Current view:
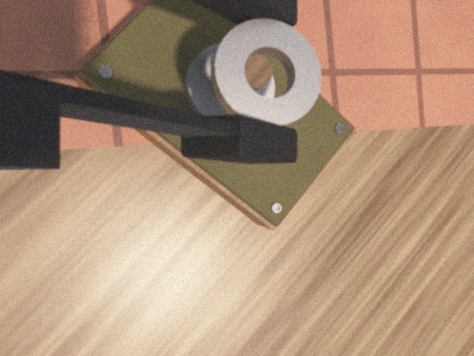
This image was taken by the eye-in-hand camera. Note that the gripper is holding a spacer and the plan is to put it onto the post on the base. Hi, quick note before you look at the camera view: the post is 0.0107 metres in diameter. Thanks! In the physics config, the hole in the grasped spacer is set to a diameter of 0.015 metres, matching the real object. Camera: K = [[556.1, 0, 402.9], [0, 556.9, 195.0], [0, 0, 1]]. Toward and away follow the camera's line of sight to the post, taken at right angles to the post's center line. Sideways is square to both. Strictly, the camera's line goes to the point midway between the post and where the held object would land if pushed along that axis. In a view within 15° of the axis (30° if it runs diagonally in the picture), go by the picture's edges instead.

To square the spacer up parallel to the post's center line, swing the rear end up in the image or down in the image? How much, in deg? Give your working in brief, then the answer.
Leading end at (263, 78)
10 mm back along its center line: (271, 71)
If it were straight, that would be at (272, 73)
The difference has a component of 1.6 px up in the image
At about 3.61 px/mm, that's 1.6 / 3.61 = 0.4 mm
Its rear end leans asin(0.4 / 10) = 2° that way, so its leading end points down in the image
=> down, 2 degrees
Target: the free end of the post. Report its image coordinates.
(255, 70)
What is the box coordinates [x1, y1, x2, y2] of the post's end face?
[238, 53, 272, 87]
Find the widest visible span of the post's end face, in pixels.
36 px
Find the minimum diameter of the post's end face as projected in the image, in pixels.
33 px
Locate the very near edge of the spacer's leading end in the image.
(220, 104)
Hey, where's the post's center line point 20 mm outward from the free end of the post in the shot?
(272, 59)
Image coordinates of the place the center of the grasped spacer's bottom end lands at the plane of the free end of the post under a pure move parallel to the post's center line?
(259, 80)
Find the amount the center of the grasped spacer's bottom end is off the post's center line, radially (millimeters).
3.2 mm
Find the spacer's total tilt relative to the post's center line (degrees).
3 degrees
